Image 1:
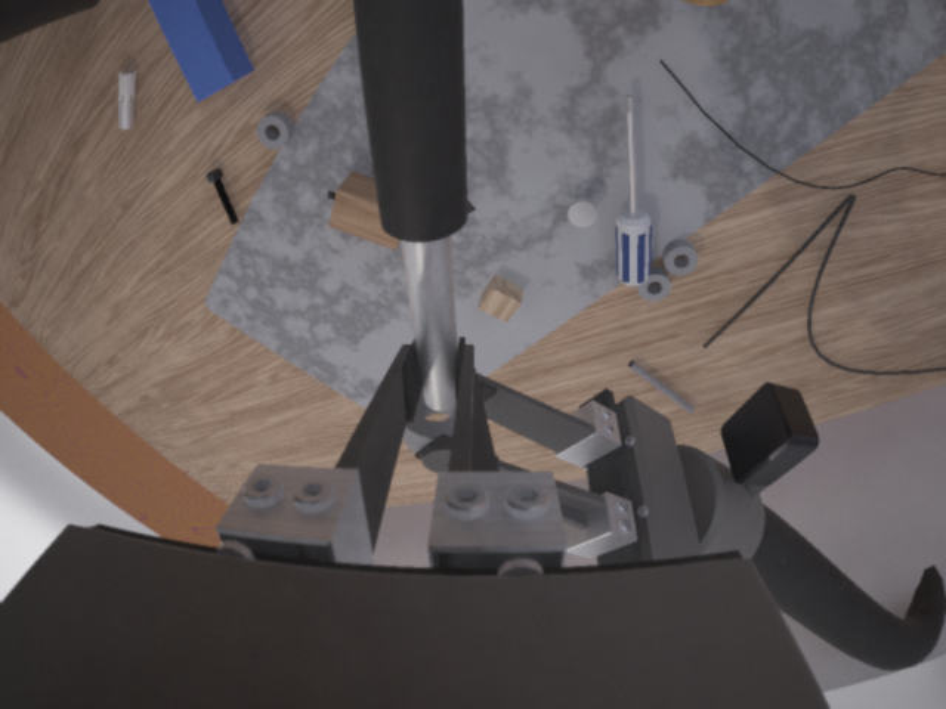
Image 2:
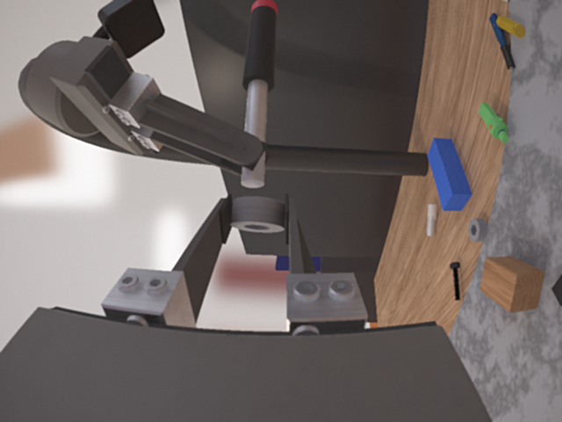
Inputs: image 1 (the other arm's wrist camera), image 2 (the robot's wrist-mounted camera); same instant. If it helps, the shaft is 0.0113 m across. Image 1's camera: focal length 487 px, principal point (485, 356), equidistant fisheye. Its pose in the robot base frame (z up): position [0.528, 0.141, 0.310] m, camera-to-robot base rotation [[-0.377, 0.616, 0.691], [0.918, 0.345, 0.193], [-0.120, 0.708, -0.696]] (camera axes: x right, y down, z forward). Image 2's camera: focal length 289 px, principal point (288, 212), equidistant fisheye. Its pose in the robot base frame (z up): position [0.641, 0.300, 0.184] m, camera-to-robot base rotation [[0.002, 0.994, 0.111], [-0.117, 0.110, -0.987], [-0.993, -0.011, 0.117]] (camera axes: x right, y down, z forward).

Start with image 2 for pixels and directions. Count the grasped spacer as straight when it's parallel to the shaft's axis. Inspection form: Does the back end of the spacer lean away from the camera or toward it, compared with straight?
The back end leans 2° away from the camera.
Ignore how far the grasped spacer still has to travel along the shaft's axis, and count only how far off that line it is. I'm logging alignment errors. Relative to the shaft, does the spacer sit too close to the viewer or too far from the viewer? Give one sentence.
It sits too far from the viewer.
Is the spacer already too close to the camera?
No
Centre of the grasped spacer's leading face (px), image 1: (436, 406)
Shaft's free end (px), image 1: (442, 396)
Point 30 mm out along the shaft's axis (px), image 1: (448, 447)
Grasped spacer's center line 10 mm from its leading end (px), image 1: (438, 424)
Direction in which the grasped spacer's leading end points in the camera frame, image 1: [0.03, -0.71, -0.70]
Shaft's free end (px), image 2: (252, 183)
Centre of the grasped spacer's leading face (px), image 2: (259, 204)
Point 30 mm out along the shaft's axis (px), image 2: (250, 244)
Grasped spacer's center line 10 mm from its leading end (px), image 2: (257, 224)
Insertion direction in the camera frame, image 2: [0.00, -0.96, 0.27]
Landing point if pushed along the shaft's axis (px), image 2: (259, 185)
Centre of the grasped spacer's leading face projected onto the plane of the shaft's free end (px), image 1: (434, 387)
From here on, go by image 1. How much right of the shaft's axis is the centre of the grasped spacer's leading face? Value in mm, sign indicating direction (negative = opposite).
-2.2
